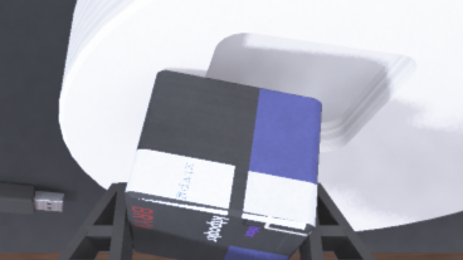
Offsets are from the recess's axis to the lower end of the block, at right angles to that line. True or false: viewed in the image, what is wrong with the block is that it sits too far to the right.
False
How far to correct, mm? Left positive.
-14.1 mm
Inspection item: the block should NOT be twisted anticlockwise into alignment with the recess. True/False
True
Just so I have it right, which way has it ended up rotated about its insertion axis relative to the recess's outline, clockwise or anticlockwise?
Anticlockwise
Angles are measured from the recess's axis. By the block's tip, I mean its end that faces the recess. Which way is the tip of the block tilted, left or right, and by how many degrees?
Right, 9 degrees
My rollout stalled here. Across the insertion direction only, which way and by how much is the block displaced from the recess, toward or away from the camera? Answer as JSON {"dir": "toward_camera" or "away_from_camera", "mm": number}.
{"dir": "away_from_camera", "mm": 3.1}
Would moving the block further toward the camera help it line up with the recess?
Yes
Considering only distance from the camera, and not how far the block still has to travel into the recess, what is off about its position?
It is too far from the camera
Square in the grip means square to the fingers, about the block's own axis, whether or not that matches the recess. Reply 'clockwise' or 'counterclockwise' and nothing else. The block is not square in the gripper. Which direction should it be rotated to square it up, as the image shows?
counterclockwise
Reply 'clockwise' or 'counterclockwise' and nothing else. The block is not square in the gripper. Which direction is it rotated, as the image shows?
clockwise
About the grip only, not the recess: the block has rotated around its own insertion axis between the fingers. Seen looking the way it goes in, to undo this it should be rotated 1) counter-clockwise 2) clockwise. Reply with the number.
1
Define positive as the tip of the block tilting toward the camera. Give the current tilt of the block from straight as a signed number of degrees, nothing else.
-3
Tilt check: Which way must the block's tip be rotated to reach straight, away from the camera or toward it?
The tip must be rotated 3° toward the camera.
